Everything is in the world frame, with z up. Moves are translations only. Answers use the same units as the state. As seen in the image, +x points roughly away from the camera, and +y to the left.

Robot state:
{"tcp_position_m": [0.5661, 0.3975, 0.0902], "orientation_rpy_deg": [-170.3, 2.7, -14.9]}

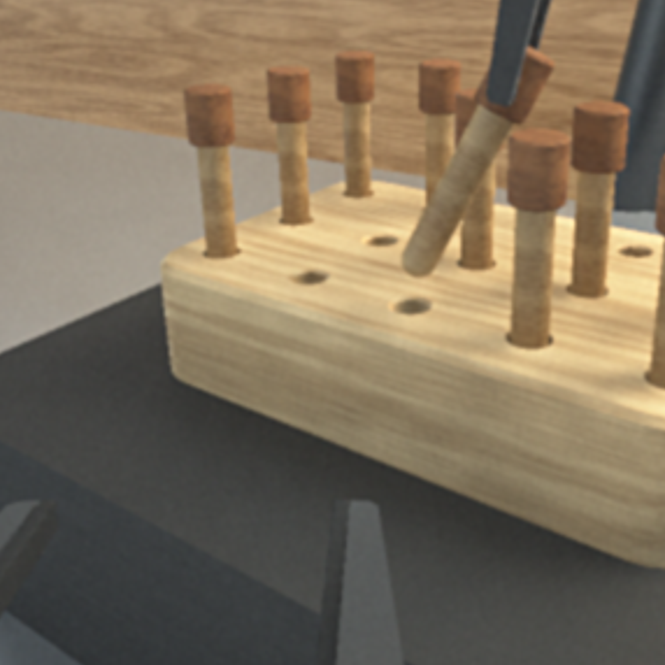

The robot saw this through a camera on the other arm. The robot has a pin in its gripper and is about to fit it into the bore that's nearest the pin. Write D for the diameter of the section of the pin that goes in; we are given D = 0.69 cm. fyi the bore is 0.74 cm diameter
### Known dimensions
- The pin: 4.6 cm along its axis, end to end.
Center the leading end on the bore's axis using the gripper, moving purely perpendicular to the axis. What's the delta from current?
[0.0028, 0.0001, 0.0000]

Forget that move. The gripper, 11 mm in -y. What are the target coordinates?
[0.5661, 0.3865, 0.0902]
